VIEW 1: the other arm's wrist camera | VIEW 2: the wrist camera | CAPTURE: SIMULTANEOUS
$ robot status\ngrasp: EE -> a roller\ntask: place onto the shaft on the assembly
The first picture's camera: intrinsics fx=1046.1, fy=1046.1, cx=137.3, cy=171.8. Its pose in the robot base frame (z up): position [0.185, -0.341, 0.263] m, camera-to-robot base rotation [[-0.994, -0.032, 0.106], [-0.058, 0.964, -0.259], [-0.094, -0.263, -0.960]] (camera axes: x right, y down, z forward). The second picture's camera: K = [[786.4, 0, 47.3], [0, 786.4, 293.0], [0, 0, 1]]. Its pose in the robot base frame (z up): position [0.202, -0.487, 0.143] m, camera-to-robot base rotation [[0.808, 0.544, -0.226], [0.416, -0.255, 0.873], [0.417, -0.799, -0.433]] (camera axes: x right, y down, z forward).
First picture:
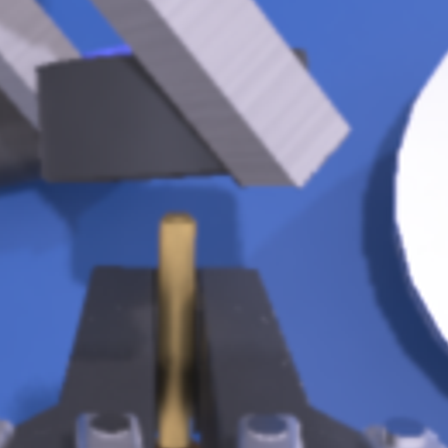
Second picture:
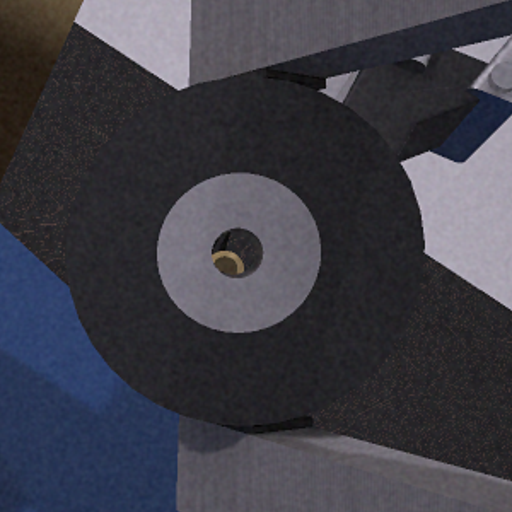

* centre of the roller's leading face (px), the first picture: (176, 173)

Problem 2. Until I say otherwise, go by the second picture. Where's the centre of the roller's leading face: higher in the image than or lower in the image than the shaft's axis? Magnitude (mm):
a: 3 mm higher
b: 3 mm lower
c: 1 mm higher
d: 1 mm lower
c
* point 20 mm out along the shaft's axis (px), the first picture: (180, 82)

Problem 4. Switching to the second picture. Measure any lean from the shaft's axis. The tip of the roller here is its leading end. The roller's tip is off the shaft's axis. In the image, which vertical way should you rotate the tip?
Down
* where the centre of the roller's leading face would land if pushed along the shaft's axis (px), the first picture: (175, 216)
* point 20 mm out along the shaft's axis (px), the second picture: (228, 244)
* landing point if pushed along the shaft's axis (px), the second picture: (231, 260)
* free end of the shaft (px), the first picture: (177, 214)
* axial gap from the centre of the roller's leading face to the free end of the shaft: 7 mm
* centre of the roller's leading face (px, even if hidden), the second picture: (233, 253)
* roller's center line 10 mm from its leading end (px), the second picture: (235, 253)
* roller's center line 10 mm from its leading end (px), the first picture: (172, 106)

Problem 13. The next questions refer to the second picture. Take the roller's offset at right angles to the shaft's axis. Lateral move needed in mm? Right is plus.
-1 mm

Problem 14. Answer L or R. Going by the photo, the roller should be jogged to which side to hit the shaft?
L
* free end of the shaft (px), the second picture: (224, 268)
